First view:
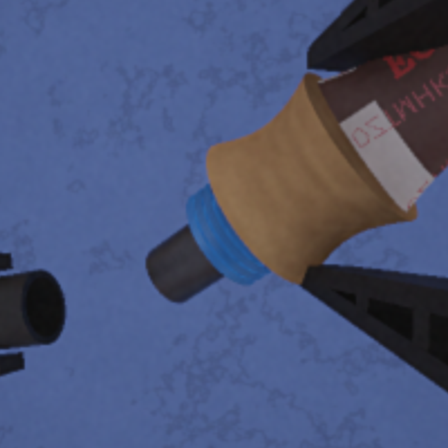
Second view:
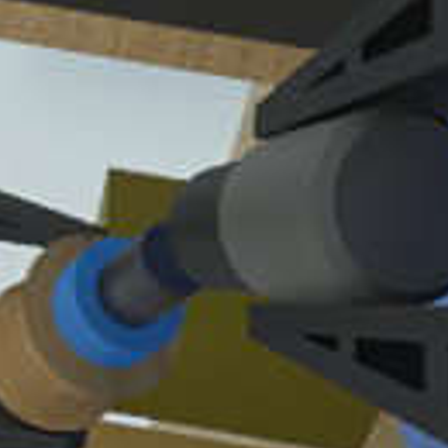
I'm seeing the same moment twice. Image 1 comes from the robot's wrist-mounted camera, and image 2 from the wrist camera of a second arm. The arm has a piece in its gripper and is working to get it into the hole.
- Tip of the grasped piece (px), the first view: [166, 276]
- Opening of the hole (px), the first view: [44, 306]
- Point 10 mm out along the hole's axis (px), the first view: [82, 301]
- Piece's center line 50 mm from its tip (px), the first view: [375, 134]
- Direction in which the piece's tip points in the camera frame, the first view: [-0.68, 0.54, 0.50]
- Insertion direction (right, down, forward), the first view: [-0.86, 0.18, 0.47]
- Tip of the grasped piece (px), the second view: [175, 257]
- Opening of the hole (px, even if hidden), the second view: [227, 228]
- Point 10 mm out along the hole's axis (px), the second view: [195, 233]
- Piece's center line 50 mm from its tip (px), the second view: [47, 357]
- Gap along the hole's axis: 2.8 cm
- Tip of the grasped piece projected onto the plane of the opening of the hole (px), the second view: [261, 250]
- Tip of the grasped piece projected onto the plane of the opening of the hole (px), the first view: [55, 293]

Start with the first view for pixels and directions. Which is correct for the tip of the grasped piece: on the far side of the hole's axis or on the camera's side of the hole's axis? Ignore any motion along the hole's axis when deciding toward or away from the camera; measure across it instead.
Far side

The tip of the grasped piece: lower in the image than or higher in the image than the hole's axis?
Higher

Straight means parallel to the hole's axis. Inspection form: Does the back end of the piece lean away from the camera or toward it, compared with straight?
The back end leans 8° toward the camera.

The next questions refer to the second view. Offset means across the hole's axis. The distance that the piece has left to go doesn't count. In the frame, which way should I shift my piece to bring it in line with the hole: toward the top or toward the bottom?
top

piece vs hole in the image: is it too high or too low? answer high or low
low
